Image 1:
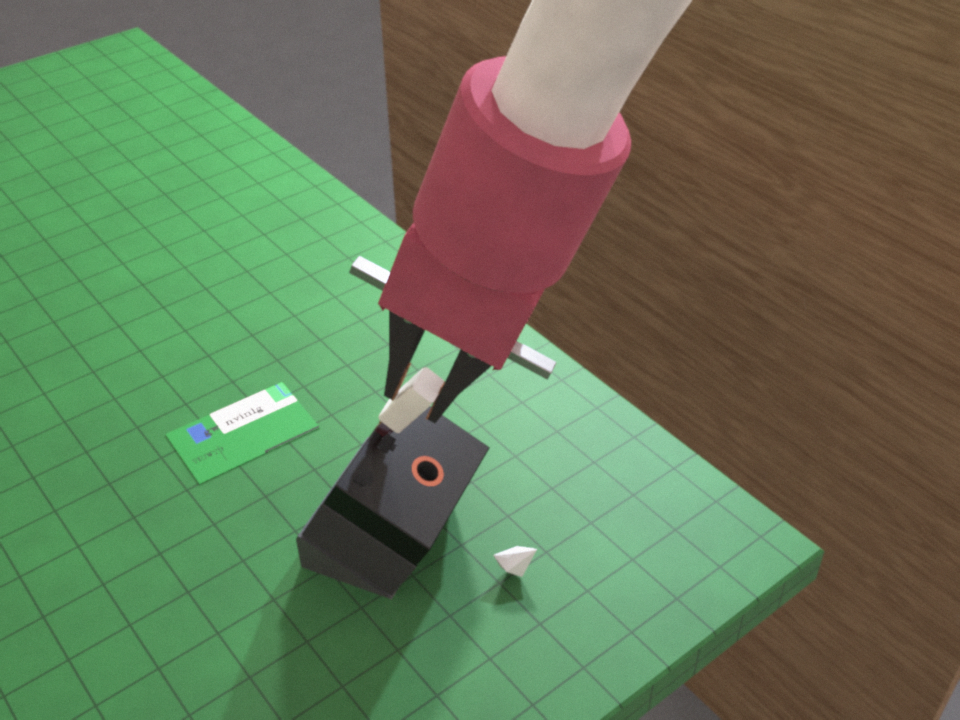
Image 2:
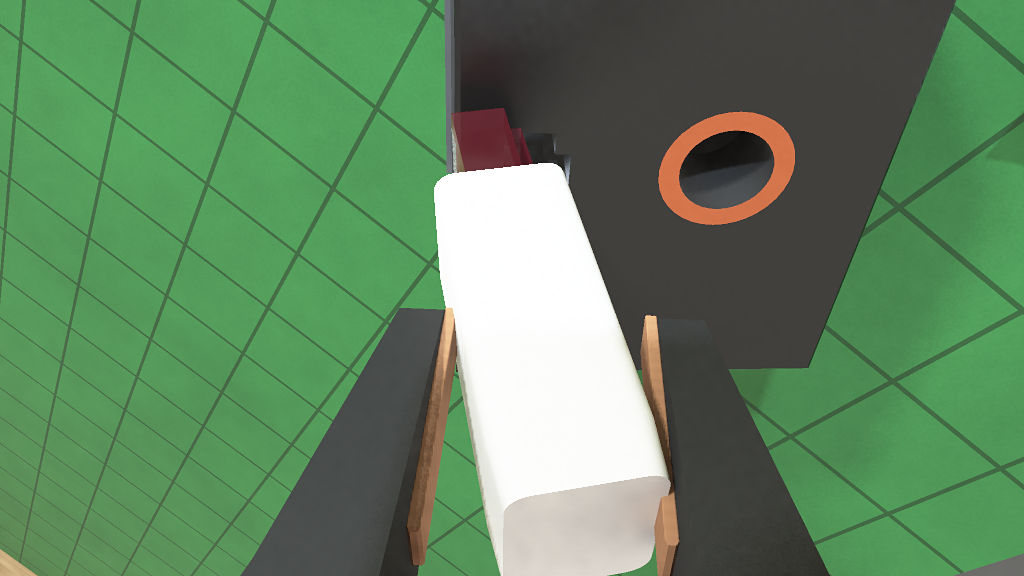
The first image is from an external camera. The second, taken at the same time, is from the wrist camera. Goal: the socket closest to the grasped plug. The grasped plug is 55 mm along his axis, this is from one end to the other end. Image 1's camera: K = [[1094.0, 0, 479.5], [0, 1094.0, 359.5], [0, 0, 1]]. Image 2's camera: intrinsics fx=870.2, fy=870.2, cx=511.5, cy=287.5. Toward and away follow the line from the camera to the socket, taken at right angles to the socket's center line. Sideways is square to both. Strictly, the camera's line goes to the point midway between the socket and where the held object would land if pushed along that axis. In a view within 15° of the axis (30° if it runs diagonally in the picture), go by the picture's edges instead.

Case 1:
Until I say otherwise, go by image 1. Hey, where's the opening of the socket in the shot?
(386, 443)
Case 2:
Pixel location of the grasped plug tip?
(383, 426)
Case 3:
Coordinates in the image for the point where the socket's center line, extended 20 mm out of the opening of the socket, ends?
(399, 424)
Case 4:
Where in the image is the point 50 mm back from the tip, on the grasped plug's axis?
(424, 388)
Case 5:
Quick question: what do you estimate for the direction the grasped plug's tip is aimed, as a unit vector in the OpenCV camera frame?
[-0.49, 0.43, 0.75]
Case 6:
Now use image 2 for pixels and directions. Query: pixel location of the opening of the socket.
(528, 170)
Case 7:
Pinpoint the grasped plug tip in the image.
(478, 147)
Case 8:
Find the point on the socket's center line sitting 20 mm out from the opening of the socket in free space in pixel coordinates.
(539, 267)
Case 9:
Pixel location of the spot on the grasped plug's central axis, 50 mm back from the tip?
(568, 485)
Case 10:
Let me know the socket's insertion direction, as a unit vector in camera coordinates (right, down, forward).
[-0.05, -0.68, 0.73]
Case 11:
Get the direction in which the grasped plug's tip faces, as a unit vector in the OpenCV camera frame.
[-0.19, -0.71, 0.68]
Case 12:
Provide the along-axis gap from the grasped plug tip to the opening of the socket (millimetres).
3.2 mm
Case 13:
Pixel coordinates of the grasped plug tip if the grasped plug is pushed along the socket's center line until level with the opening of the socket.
(477, 133)
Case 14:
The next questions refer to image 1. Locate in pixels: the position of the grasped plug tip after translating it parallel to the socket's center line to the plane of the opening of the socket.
(381, 429)
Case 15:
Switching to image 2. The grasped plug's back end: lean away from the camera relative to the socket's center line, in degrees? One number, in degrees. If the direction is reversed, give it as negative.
+4.2
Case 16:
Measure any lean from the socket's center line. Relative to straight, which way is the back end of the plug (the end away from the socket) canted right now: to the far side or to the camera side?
Far side
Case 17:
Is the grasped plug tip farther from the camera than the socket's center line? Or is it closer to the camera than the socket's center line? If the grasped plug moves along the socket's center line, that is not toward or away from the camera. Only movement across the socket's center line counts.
Closer
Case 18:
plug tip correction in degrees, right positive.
7.6
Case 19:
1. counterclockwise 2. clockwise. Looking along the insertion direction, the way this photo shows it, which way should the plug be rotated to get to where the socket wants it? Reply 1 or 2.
2
